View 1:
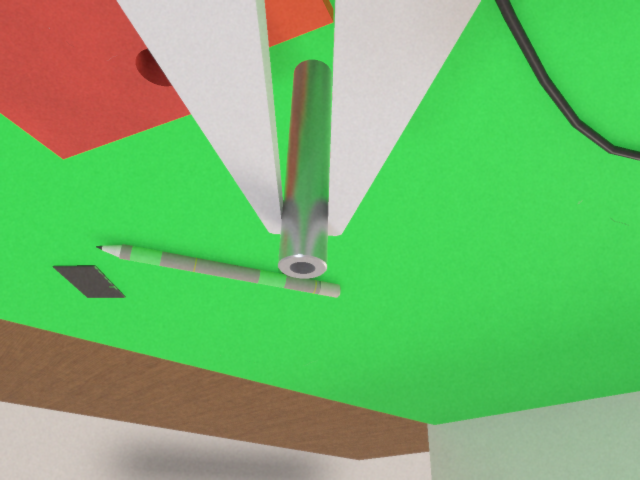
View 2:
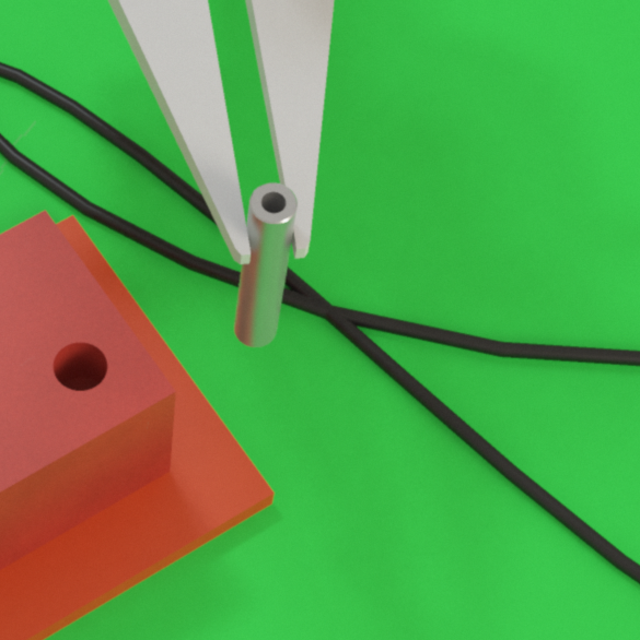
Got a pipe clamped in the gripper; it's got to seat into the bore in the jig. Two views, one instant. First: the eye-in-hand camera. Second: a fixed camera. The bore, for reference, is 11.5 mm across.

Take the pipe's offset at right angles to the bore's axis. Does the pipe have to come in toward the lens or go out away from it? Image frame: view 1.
out

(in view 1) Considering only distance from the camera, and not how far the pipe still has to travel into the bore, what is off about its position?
It is too close to the camera

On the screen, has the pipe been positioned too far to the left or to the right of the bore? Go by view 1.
It has been positioned too far to the right.

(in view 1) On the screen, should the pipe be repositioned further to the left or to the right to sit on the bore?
It should be repositioned further to the left.

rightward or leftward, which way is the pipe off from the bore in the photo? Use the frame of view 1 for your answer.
rightward
